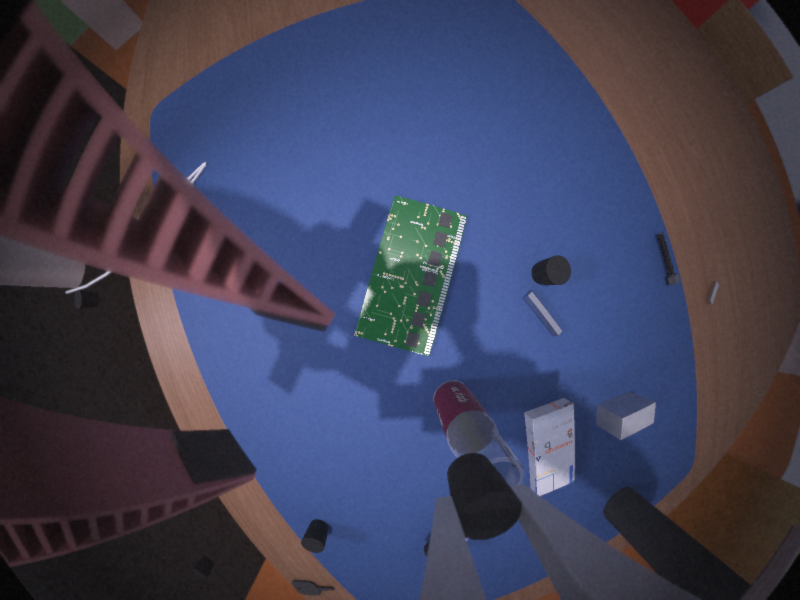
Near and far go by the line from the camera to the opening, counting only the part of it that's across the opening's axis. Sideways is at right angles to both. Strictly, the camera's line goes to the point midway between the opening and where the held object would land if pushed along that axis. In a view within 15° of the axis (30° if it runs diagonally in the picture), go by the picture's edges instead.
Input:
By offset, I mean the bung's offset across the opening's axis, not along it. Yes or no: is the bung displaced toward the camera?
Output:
Yes
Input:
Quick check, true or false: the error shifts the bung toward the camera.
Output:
True
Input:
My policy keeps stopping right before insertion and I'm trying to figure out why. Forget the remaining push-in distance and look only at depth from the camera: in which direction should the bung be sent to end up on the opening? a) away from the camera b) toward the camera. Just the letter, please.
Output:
a
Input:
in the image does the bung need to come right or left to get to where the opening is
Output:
right
